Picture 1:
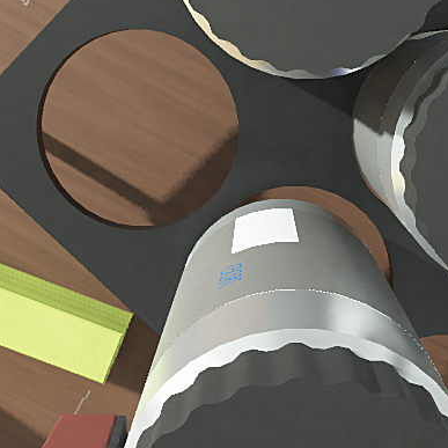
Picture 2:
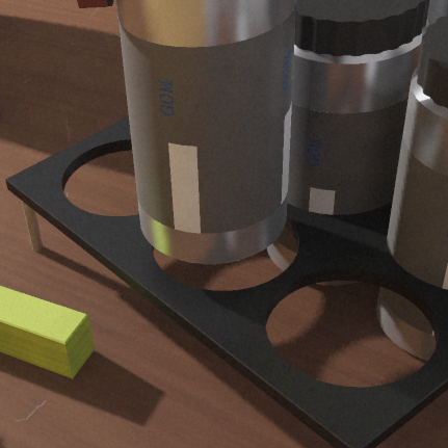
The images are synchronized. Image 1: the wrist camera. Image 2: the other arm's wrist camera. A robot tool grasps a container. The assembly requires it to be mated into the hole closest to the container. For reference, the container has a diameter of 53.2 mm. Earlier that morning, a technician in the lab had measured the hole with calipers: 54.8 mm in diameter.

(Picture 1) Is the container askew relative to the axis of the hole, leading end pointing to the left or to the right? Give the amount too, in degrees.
0.0°
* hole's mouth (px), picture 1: (294, 283)
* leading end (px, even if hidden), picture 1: (280, 295)
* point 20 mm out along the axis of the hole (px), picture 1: (298, 305)
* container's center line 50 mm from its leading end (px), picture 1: (287, 368)
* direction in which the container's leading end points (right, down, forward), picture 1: [0.00, -0.15, 0.99]
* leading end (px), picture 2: (212, 220)
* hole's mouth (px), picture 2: (224, 240)
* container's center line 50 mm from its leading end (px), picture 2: (208, 100)
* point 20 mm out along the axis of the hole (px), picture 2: (223, 198)
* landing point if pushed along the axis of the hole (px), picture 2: (213, 241)
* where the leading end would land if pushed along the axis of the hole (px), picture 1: (279, 284)

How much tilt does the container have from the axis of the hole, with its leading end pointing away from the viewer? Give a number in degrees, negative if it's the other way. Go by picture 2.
0.0
